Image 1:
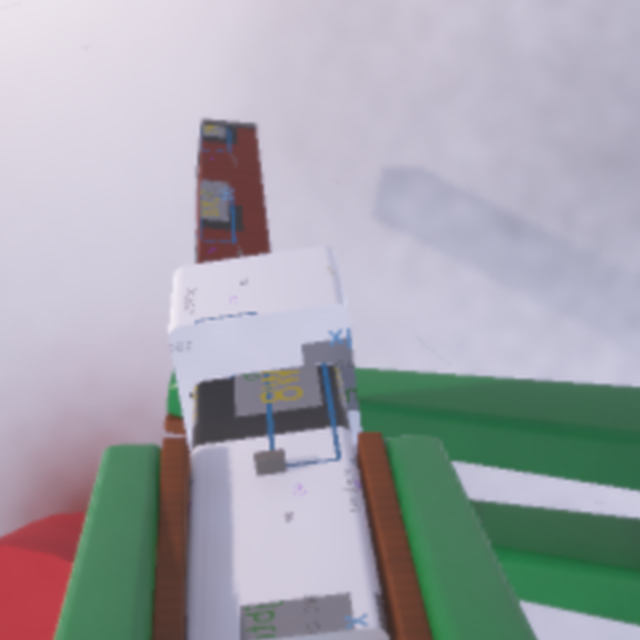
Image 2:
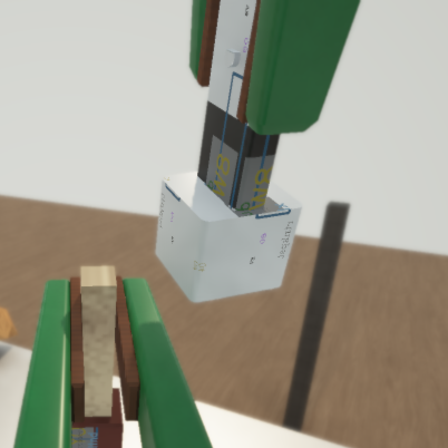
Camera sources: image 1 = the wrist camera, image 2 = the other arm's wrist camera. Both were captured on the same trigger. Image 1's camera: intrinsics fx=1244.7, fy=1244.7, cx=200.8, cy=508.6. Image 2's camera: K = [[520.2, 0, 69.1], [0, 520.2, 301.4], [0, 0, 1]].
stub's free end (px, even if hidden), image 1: [239, 490]
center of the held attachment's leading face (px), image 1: [263, 329]
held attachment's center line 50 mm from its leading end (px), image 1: [282, 597]
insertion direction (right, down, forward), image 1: [0.01, -0.53, 0.85]
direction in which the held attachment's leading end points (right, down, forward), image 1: [0.01, -0.54, 0.84]
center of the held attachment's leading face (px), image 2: [214, 269]
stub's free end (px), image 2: [98, 275]
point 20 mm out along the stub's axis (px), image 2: [99, 177]
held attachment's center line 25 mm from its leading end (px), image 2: [238, 137]
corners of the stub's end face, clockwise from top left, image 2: [80, 266], [114, 265], [116, 285], [81, 286]
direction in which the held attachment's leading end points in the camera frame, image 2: [0.02, 0.79, 0.61]
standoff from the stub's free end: 1 mm
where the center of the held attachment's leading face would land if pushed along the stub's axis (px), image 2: [213, 274]
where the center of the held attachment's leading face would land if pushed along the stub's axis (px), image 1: [263, 325]
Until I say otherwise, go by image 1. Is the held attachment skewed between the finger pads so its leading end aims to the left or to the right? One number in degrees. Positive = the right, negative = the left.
0.7
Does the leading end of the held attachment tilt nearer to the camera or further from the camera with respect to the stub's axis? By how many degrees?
0.0 deg
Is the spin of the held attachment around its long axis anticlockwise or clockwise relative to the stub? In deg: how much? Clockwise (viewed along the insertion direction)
anticlockwise, 14.4 deg
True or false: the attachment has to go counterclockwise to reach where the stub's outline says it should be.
False.
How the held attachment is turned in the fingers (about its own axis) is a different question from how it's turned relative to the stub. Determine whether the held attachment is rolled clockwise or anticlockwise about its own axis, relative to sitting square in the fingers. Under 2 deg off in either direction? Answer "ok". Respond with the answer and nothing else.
anticlockwise
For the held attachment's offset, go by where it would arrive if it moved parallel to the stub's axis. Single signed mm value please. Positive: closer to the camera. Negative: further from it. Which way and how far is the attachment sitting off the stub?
21
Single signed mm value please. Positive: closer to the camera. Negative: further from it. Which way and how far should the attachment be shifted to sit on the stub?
-21
